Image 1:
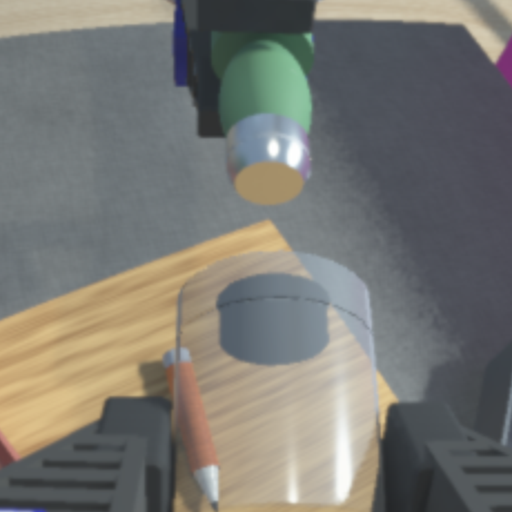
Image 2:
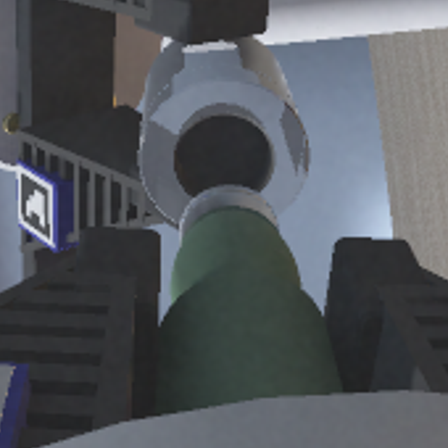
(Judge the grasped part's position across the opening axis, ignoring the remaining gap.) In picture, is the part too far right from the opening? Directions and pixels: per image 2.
No
